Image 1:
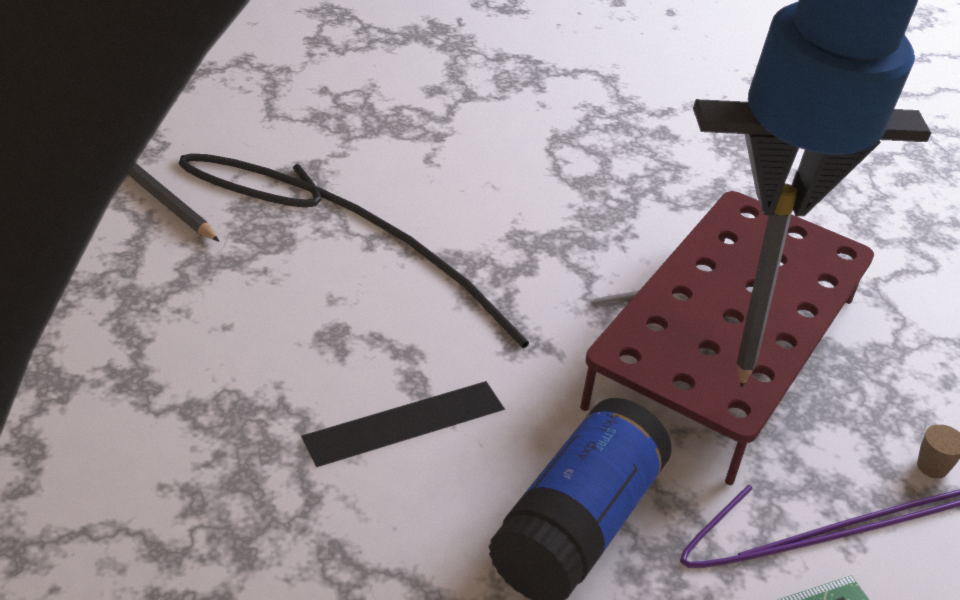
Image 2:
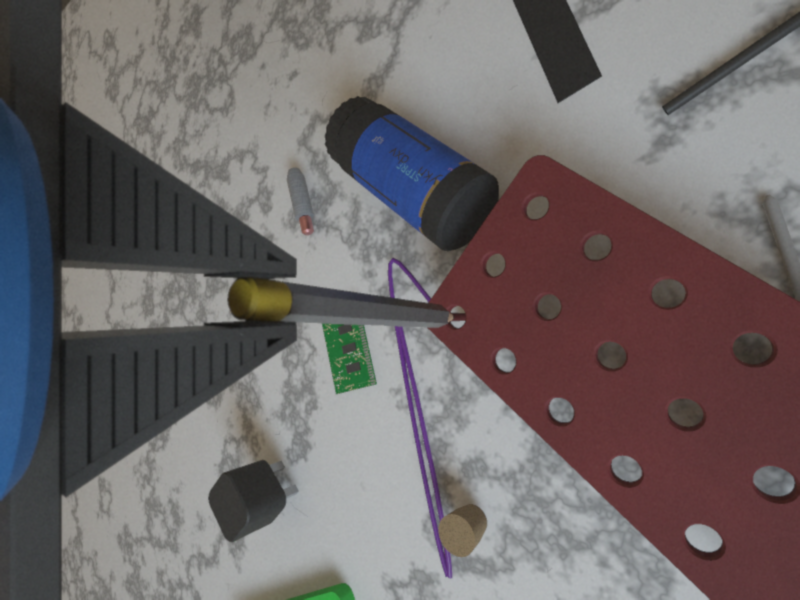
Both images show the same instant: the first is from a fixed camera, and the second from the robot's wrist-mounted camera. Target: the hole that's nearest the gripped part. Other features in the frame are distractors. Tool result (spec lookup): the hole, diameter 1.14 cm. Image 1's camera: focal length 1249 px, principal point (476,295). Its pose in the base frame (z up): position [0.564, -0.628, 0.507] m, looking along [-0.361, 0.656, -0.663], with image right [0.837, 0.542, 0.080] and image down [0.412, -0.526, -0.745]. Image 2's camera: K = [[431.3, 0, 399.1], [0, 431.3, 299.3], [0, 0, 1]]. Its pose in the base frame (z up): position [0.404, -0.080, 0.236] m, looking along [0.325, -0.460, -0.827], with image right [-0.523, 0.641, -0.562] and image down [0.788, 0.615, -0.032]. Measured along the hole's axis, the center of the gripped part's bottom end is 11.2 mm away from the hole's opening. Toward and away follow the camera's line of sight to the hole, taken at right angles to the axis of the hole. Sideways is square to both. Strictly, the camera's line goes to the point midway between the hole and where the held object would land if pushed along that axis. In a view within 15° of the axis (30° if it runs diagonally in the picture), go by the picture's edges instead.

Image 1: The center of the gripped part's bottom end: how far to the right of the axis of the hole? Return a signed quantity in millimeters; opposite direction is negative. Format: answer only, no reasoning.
-2.1

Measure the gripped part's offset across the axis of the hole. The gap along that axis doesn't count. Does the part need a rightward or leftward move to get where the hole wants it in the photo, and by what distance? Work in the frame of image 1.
Rightward, 2.1 mm

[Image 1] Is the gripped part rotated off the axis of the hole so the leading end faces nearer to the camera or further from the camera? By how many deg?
2 deg nearer

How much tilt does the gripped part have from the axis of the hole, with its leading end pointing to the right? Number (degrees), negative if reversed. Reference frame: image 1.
4

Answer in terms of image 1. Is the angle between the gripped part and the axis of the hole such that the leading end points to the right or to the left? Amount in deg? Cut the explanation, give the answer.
4 deg right

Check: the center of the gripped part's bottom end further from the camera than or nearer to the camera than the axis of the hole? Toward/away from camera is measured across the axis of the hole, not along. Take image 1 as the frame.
further

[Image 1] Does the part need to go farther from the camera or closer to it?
Closer to the camera, by 4.5 mm.
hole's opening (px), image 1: (738,408)
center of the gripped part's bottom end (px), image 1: (741,386)
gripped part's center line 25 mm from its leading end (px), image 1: (749,350)
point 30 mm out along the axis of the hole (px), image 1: (751,368)
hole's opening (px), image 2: (454,316)
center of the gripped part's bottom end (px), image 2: (453,317)
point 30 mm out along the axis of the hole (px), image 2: (424,316)
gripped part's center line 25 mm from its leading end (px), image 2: (429,315)
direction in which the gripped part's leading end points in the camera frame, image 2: [0.51, 0.07, 0.86]
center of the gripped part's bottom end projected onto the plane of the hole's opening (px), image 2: (463,317)
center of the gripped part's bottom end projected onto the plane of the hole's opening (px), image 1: (736,401)

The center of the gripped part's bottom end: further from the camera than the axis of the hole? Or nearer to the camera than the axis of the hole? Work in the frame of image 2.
nearer

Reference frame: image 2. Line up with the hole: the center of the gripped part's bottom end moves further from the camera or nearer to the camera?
further
